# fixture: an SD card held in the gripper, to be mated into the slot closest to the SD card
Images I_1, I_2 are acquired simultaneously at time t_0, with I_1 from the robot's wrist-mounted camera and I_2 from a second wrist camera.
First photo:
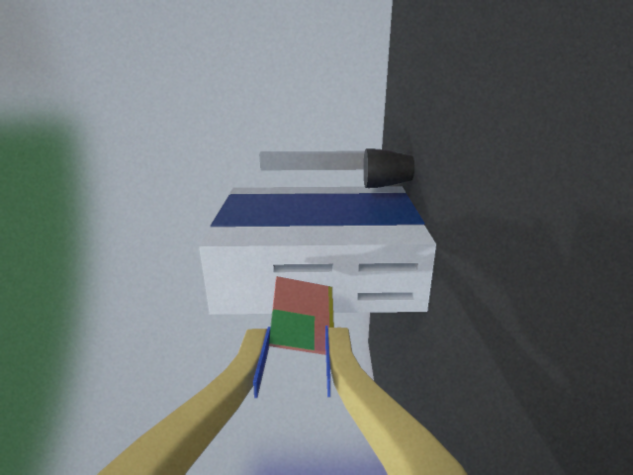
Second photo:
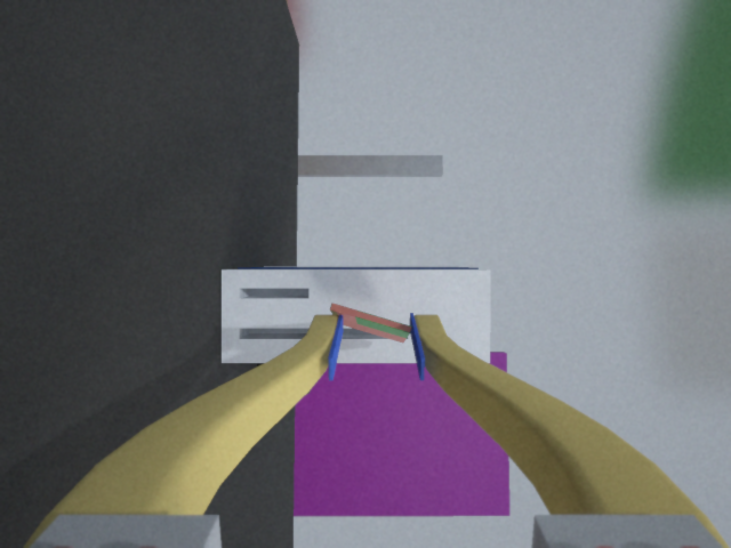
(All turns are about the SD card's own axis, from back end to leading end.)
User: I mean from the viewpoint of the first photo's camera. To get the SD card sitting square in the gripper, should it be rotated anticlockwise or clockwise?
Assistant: anticlockwise
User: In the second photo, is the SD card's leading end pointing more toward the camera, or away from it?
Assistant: away
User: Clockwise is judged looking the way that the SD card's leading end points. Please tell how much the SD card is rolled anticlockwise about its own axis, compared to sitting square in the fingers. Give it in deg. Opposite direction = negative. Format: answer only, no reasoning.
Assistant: -16
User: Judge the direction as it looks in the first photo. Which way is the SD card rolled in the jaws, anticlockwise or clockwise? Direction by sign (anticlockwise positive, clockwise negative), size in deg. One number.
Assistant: -16
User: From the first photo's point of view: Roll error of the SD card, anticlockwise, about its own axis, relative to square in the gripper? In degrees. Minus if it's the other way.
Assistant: -16
